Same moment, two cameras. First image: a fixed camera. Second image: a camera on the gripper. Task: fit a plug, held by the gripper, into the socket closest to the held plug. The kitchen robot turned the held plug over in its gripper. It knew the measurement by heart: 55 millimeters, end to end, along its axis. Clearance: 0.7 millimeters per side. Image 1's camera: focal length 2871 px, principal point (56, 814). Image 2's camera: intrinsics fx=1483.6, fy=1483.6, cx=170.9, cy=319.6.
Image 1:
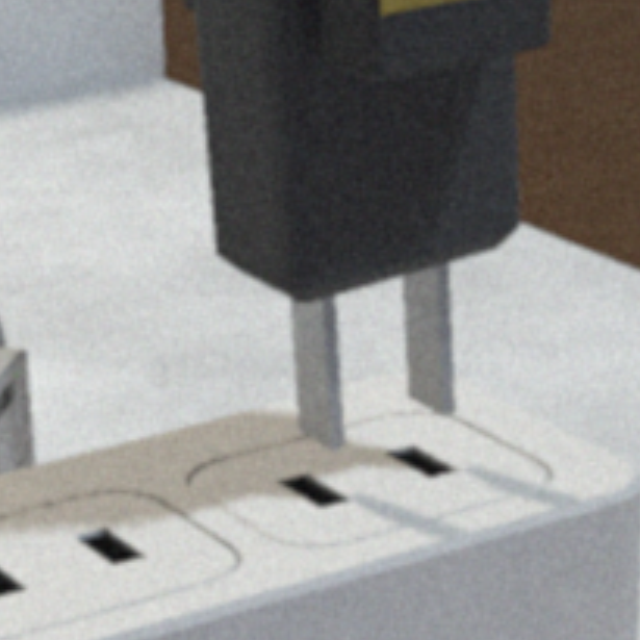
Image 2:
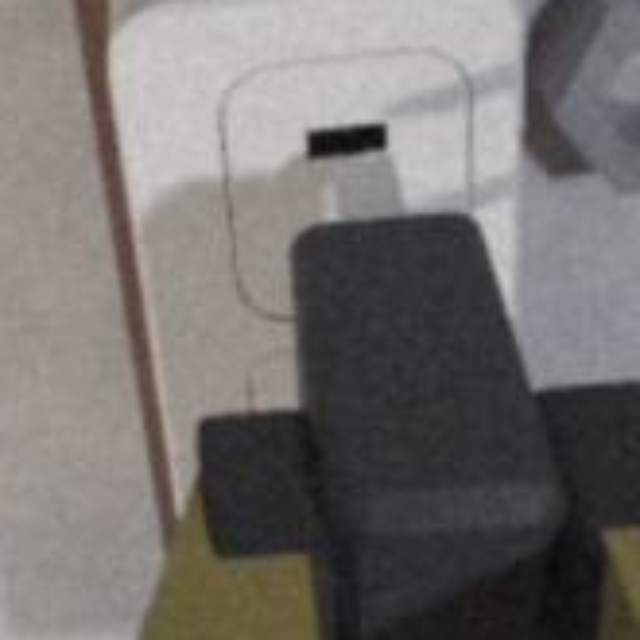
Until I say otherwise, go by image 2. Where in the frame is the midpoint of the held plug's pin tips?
(361, 214)
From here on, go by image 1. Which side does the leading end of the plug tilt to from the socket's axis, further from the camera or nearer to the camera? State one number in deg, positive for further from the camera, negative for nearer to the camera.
2
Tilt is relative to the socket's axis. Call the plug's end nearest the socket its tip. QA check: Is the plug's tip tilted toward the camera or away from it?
The tip is tilted 2° away from the camera.
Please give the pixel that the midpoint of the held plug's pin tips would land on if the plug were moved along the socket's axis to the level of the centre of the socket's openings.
(378, 476)
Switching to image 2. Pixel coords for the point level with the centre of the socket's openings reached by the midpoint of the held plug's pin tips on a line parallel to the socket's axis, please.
(355, 186)
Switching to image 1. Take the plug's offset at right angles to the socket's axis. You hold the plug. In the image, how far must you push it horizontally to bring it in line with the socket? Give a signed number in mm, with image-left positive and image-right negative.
+1 mm
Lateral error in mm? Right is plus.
1 mm
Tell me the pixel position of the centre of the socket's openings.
(367, 476)
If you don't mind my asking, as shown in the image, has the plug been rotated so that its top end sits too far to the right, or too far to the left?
Its top end sits 2° too far to the left.
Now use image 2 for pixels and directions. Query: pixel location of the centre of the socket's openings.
(349, 193)
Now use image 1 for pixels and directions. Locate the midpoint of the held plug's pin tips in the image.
(377, 424)
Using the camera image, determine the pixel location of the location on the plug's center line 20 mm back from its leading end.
(366, 230)
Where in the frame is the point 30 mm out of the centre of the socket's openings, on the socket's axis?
(363, 182)
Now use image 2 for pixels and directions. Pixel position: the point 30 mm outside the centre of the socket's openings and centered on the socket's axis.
(386, 366)
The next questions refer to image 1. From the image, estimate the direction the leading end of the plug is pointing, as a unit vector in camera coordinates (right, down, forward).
[0.11, 0.86, 0.50]
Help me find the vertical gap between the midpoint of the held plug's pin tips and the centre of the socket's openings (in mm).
5
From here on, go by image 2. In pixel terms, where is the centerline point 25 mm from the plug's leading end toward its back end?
(394, 372)
